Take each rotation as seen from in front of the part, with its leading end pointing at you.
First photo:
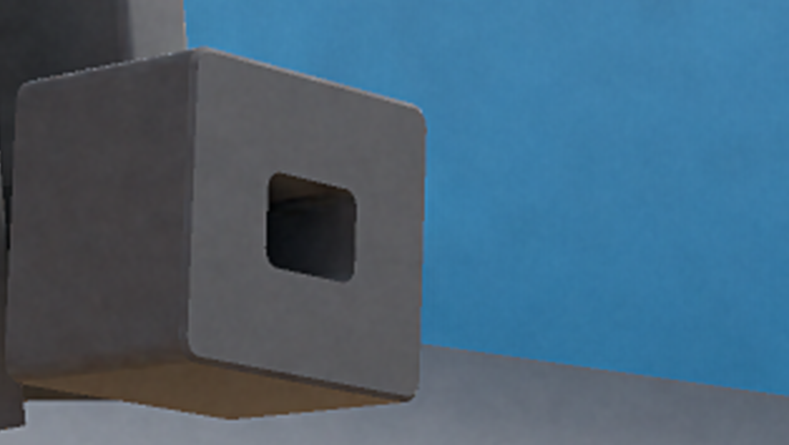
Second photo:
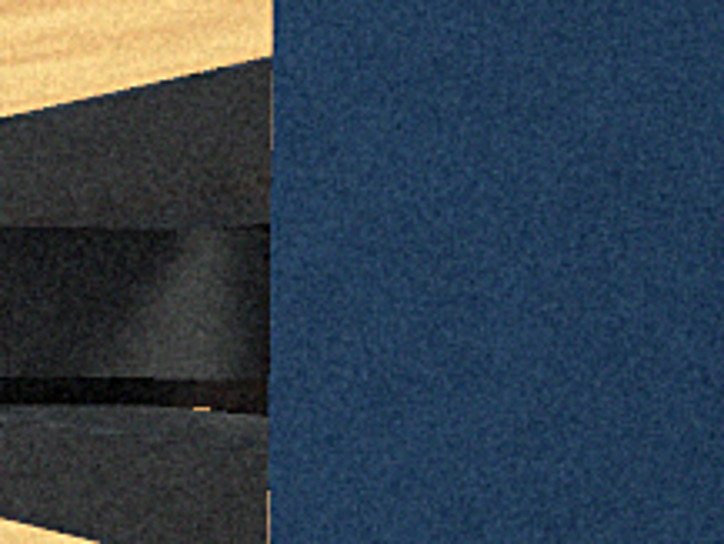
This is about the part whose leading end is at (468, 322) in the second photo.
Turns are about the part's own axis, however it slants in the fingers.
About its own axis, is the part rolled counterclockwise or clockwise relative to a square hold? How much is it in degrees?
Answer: Clockwise, 14.9°
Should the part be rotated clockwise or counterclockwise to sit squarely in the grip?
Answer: Counterclockwise
